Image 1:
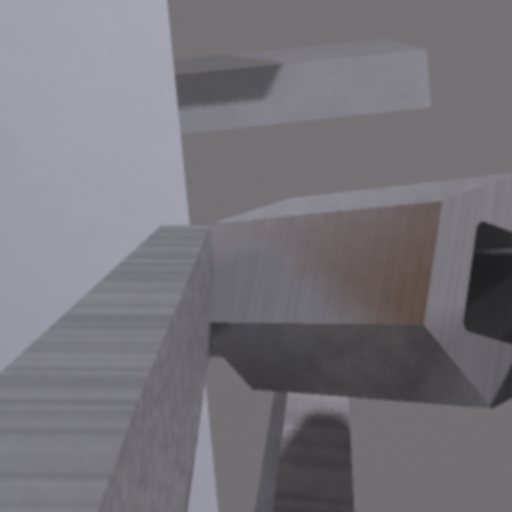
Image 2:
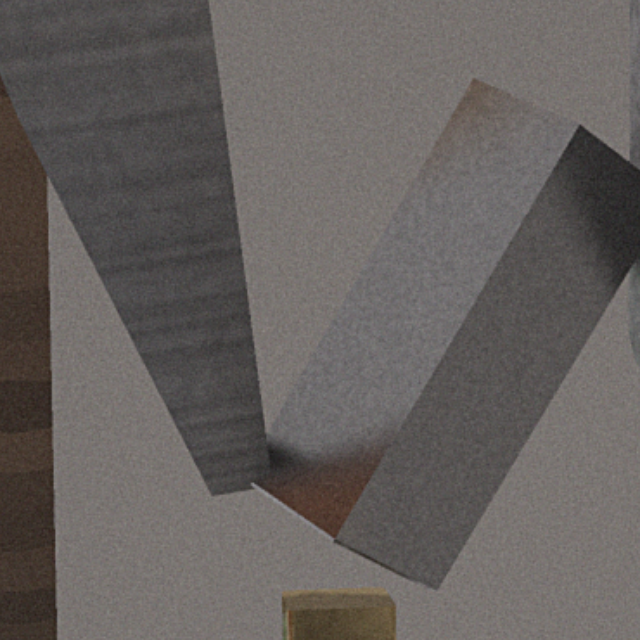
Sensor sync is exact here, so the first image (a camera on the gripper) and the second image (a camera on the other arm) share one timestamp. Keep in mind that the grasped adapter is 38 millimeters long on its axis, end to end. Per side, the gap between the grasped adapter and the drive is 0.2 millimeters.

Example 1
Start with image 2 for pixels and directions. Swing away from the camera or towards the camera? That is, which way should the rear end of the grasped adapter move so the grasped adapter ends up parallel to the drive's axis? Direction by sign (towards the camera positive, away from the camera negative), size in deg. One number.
0.8
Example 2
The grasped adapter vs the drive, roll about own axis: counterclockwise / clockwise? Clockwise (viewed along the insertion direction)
clockwise
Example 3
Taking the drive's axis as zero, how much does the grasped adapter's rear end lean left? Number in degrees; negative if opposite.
-31.6
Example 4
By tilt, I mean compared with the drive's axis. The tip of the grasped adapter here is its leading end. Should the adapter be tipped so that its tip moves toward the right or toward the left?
Its tip should move toward the right.
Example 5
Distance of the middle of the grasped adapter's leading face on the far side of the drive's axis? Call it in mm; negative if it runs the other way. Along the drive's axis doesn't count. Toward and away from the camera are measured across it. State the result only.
-4
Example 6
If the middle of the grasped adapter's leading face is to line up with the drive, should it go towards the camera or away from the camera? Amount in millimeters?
4 mm away
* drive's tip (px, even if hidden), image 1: (265, 263)
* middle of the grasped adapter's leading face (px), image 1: (269, 291)
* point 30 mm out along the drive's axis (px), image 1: (283, 234)
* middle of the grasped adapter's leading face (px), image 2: (342, 530)
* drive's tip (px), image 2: (337, 598)
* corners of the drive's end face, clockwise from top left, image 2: (281, 590), (383, 586), (397, 606), (287, 610)
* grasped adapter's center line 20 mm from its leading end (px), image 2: (461, 329)
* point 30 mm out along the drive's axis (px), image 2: (329, 258)
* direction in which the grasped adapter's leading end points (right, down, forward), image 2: [-0.51, 0.86, 0.08]
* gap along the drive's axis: 7 mm
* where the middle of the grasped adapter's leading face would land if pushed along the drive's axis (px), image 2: (344, 606)
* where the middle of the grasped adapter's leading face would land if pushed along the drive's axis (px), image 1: (266, 295)
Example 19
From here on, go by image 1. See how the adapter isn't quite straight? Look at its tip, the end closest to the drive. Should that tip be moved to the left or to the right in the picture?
Right
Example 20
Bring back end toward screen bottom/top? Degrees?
Toward screen top, 2.3°
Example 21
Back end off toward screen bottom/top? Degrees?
Toward screen bottom, 2.3°
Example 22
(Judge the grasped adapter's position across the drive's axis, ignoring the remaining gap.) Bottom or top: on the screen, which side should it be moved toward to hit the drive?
top
